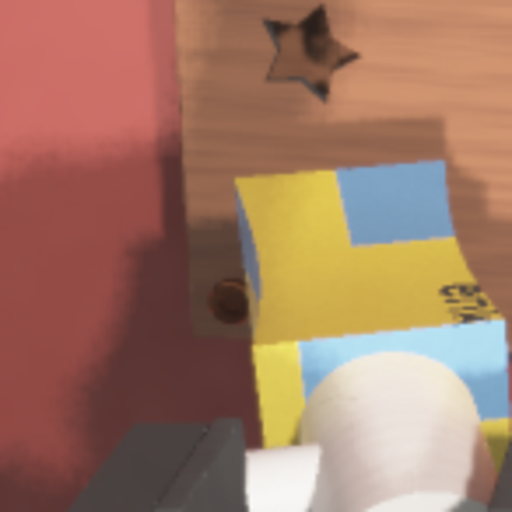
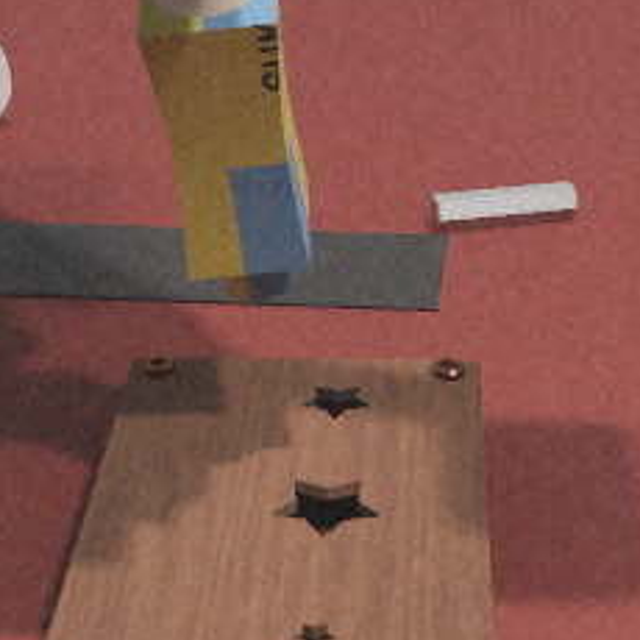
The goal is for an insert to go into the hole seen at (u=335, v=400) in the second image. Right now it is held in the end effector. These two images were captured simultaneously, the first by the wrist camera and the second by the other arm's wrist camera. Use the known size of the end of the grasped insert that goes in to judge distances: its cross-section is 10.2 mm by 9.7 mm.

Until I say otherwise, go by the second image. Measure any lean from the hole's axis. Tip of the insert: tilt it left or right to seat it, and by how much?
Left by 5.3°
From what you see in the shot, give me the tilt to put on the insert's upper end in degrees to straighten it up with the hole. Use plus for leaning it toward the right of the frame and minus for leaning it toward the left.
5.3°
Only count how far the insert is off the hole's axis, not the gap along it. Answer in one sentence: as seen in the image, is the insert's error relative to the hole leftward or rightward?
Its error is leftward.
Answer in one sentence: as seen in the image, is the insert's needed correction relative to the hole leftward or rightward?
Its needed correction is rightward.
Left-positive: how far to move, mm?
-12.0 mm
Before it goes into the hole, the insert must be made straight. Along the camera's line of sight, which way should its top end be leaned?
Away from the camera
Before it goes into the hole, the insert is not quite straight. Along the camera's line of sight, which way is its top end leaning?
Toward the camera
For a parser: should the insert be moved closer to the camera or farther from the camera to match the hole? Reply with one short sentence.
It should be moved farther from the camera.
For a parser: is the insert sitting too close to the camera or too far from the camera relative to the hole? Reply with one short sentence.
It is too close to the camera.
